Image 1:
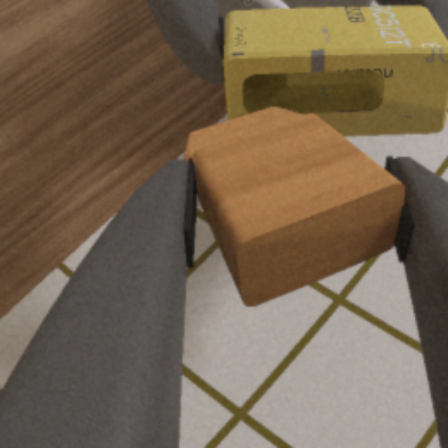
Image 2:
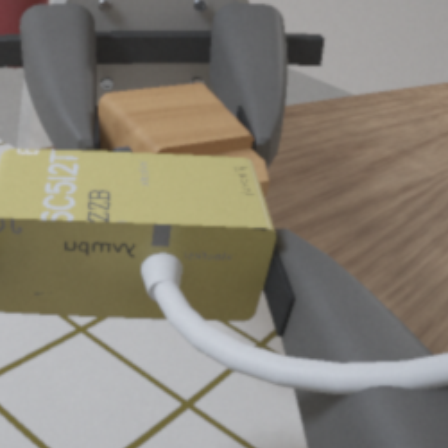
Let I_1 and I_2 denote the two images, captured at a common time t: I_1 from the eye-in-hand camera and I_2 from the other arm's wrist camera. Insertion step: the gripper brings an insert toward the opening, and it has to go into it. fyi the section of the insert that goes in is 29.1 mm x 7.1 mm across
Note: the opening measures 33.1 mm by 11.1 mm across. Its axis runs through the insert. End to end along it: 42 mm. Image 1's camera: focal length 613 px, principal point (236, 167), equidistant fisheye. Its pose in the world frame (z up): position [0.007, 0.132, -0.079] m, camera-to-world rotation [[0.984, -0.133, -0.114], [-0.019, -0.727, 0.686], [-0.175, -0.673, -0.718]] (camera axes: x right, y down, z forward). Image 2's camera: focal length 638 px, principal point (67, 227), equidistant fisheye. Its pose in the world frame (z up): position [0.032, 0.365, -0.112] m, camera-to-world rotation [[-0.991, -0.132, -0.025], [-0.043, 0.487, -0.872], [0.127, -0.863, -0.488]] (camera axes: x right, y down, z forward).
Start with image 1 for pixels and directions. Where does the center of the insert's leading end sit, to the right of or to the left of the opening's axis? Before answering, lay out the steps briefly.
Leading end at (234, 128), opening at (313, 93)
Gap along the axis ≈ 6.7 mm
Pushed straight in, it lands at (234, 112)
Its miss has a component of 80.4 px left
Scale that way ≈ 4.28 px/mm
Offset = 80.4 / 4.28 = 18.8 mm
=> left
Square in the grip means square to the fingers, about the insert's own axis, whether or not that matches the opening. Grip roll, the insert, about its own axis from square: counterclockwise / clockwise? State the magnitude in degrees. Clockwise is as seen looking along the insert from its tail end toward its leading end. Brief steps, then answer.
Across its leading end, its midline runs from (189, 142) to (277, 114)
Square in the fingers, that would run from (189, 139) to (277, 118)
So it's rolled about 5° counterclockwise
=> counterclockwise, 5°
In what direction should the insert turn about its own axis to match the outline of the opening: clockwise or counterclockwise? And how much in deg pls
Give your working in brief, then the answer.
Across its leading end, its midline runs from (189, 142) to (277, 114)
Matched to the opening, that would run from (189, 141) to (277, 116)
So it's rolled about 2° counterclockwise
=> clockwise, 2°
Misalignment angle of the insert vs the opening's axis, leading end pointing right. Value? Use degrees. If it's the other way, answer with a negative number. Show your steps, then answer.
Leading end at (234, 128)
30 mm back along its center line: (295, 207)
If it were straight, that would be at (232, 218)
The difference has a component of 63.1 px right
At about 5.27 px/mm, that's 63.1 / 5.27 = 12.0 mm
Its tail end leans asin(12.0 / 30) = 24° that way, so its leading end points left
=> -24
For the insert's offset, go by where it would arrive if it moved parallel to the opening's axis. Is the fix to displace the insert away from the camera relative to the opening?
No
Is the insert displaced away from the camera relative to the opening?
Yes
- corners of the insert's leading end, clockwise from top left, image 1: (188, 133), (277, 105), (278, 124), (191, 152)
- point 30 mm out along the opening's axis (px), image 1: (328, 173)
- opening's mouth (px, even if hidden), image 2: (155, 193)
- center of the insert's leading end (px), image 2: (231, 196)
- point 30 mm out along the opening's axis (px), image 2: (149, 127)
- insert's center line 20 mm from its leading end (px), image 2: (190, 153)
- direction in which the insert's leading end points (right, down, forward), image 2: [0.34, 0.58, -0.74]
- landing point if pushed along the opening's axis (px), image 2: (235, 213)
